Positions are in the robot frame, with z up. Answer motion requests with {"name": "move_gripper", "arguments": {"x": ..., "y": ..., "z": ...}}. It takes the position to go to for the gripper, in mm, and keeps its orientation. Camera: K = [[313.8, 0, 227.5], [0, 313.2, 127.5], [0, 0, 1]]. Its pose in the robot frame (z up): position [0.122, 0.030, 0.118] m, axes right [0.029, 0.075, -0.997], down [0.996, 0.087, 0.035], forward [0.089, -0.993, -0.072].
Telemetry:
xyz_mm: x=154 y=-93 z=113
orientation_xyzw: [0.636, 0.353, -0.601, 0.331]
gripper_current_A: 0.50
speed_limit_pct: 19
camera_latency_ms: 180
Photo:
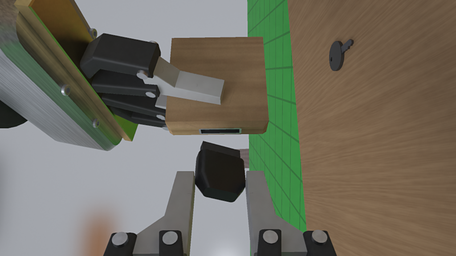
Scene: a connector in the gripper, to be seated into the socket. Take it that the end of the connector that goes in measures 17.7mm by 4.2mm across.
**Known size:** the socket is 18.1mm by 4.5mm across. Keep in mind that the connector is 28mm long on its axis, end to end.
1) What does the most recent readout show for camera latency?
180 ms
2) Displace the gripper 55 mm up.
{"name": "move_gripper", "arguments": {"x": 154, "y": -93, "z": 168}}
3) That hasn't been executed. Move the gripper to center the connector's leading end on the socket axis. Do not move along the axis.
{"name": "move_gripper", "arguments": {"x": 154, "y": -93, "z": 113}}
